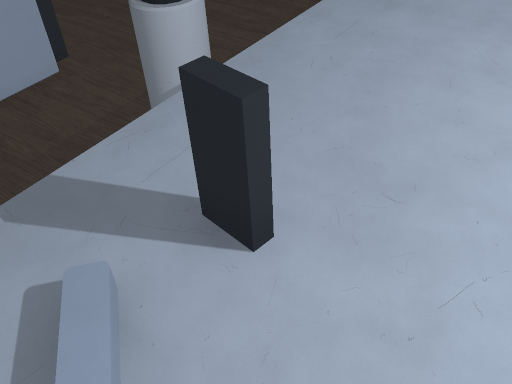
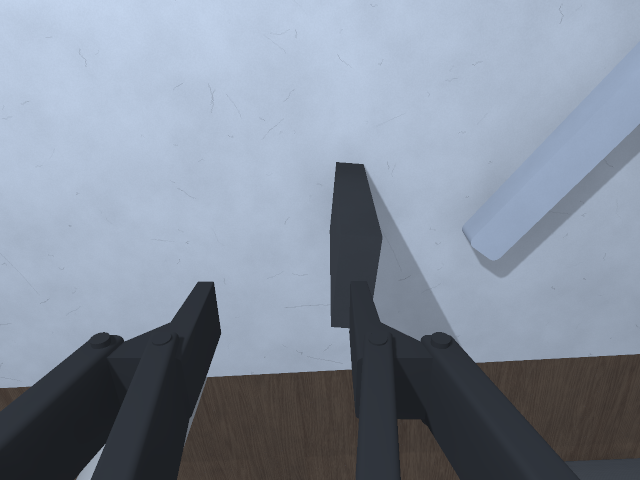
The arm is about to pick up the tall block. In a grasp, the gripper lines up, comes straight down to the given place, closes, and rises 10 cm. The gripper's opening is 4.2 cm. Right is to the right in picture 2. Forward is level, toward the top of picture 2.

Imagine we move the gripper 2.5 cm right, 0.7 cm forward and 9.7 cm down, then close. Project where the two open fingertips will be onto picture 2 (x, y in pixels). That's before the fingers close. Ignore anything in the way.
(308, 187) and (390, 186)

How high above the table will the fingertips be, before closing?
6.8 cm

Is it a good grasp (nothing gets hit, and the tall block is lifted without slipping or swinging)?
Yes.

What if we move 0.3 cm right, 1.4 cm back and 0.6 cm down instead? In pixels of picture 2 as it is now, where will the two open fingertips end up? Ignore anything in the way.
(234, 332) and (355, 332)

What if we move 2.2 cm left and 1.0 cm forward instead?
(142, 282) and (278, 281)

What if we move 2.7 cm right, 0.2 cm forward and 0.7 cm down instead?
(304, 293) and (432, 292)

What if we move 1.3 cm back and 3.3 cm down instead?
(239, 285) and (344, 285)

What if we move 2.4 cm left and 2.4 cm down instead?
(166, 270) and (280, 269)

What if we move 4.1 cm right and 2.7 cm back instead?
(345, 373) and (468, 373)

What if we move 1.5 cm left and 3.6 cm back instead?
(186, 391) and (304, 391)

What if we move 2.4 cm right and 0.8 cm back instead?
(295, 328) and (424, 328)
